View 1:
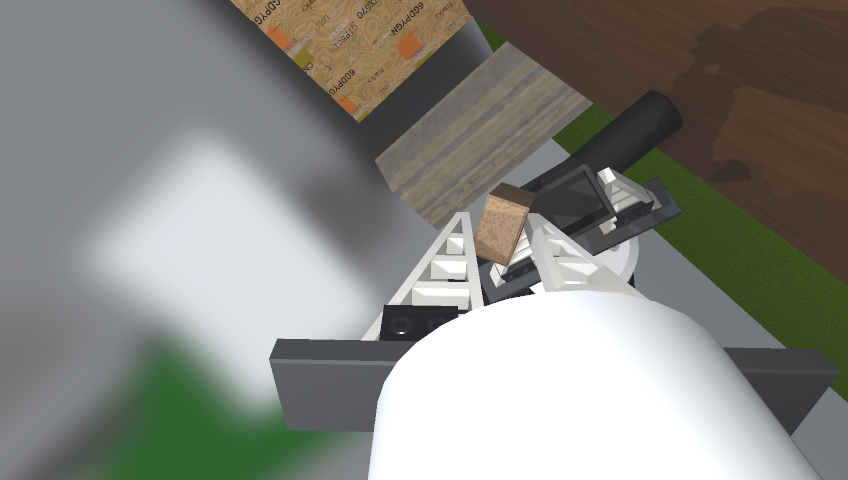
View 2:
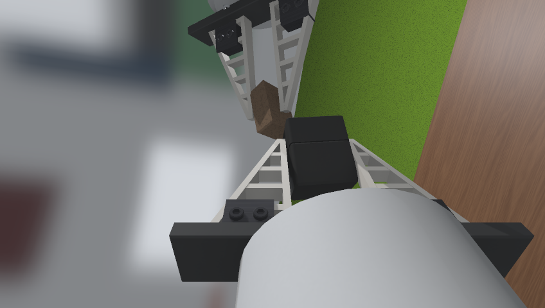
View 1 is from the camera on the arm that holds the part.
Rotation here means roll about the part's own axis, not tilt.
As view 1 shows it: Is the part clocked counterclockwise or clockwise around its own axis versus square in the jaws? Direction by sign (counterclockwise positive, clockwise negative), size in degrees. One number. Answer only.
-15.8
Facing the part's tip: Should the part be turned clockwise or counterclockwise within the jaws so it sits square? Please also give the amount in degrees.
15.8° clockwise
